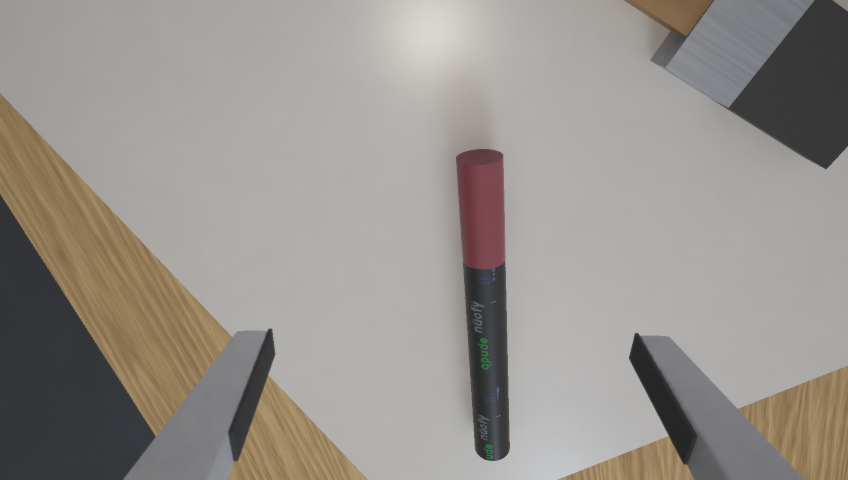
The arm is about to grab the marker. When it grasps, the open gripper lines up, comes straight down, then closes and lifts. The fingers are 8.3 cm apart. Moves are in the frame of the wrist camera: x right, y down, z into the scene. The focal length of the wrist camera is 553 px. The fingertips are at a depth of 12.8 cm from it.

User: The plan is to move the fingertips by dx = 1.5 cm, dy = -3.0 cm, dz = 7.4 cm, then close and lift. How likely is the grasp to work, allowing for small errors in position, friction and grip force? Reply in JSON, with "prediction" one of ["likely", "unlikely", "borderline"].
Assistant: {"prediction": "likely"}

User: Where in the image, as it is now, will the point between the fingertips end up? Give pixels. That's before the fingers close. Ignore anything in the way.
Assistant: (482, 224)

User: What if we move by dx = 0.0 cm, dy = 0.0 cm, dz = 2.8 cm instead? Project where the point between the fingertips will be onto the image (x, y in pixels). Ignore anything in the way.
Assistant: (448, 325)

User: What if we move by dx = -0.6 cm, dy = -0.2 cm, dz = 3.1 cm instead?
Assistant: (428, 317)

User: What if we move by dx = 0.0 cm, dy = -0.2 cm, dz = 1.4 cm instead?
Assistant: (450, 323)

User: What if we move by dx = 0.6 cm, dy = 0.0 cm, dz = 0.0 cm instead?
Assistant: (479, 343)
